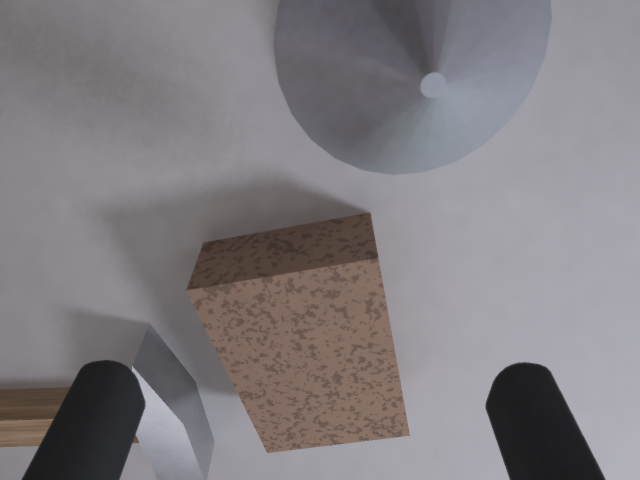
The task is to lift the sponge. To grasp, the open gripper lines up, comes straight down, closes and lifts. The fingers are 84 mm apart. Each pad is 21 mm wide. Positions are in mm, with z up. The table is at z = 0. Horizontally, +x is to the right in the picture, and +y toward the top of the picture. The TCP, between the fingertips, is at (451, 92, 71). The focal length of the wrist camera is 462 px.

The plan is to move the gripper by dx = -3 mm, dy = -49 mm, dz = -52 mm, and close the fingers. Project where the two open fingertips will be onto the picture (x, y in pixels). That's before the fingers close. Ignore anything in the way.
(205, 354) and (415, 356)

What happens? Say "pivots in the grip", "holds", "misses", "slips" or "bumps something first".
holds

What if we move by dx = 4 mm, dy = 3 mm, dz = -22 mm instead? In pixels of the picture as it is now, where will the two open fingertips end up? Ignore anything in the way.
(181, 312) and (479, 314)

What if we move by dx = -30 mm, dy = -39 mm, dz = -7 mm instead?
(82, 447) and (356, 448)
